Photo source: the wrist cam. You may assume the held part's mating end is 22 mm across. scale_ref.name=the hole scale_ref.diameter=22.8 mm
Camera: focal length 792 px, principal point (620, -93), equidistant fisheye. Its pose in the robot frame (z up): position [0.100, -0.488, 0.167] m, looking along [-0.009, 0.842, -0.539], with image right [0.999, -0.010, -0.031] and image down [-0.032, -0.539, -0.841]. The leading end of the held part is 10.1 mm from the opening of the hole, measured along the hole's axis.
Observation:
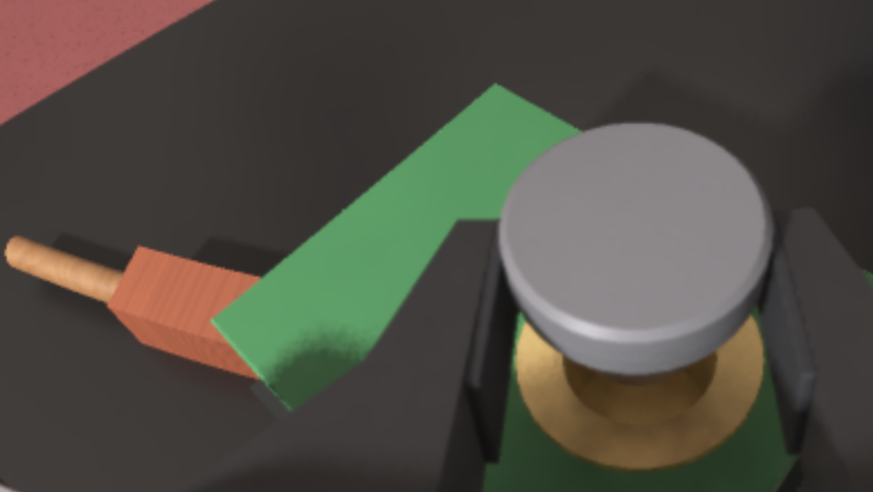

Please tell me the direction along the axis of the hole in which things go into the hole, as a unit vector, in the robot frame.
[0.00, 0.00, -1.00]
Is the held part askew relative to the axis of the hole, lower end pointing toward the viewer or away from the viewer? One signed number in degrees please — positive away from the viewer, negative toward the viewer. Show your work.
If it were straight, the held part would be seen about 27° from end-on
It's seen about 27° from end-on
Its top leans 27 - 27 = 0°
So: 0
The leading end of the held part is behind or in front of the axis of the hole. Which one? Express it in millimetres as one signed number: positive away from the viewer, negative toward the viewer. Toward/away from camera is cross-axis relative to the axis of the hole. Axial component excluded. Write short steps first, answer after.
Lower end at (638, 325), hole at (639, 355)
Gap along the axis ≈ 10.1 mm
Pushed straight in, it lands at (639, 355)
Its miss has a component of 0.2 px away from the viewer
Scale that way ≈ 5.85 px/mm
Offset = 0.2 / 5.85 = 0.0 mm
So: 0.0
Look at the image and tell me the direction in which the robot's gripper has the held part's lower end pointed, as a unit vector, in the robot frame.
[0.00, 0.00, -1.00]
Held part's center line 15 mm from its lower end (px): (637, 272)
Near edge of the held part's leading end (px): (640, 385)
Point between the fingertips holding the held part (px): (636, 258)
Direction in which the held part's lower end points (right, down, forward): [0.03, 0.84, 0.54]
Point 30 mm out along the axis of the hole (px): (636, 251)
